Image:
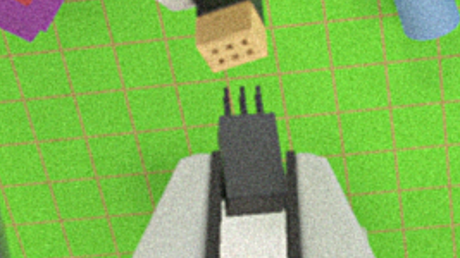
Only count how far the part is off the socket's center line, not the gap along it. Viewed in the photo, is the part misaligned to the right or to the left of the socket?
Right
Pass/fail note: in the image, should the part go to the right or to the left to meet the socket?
To the left
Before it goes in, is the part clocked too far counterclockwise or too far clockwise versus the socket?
clockwise
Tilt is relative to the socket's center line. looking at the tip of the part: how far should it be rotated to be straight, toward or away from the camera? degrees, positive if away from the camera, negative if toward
+8°
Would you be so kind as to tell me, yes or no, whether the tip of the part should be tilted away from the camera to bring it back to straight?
Yes
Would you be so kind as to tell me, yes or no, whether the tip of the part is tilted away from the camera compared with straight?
No
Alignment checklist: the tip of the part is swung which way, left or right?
left
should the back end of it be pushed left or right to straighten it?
left
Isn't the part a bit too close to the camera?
No
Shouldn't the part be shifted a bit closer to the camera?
Yes
